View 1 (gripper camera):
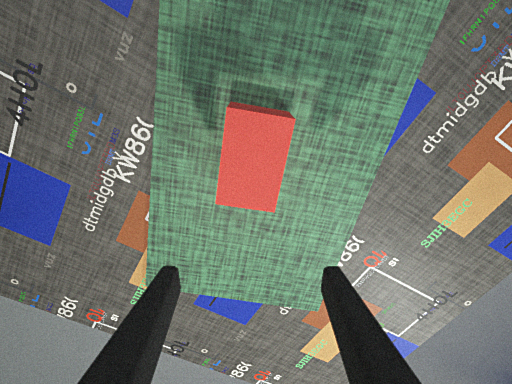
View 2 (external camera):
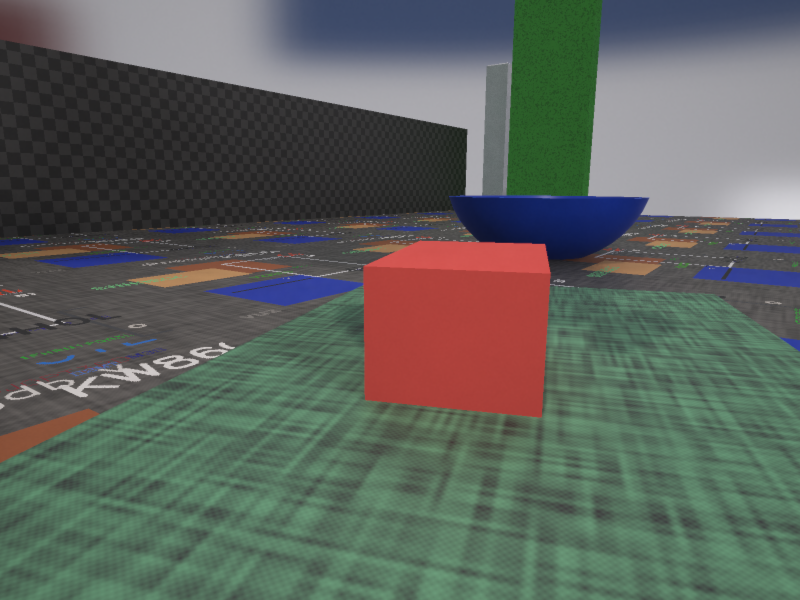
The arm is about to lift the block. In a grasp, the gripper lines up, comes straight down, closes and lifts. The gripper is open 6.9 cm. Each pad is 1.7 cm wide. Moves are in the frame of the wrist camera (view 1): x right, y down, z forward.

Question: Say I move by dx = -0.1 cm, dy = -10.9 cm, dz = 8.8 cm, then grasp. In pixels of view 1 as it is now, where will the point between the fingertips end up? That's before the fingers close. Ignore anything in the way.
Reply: (252, 109)

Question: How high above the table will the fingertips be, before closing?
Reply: 1.2 cm

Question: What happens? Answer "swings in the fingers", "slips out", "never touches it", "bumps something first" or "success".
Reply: success
